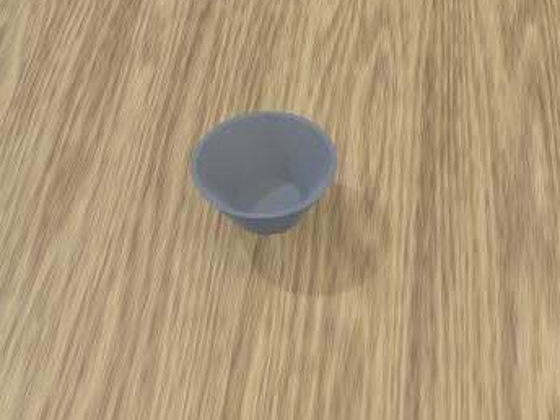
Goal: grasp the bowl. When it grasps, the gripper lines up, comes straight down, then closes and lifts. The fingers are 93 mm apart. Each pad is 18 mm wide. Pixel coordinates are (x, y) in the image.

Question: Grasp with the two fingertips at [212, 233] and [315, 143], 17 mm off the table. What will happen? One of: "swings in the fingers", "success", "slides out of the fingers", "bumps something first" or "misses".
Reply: success
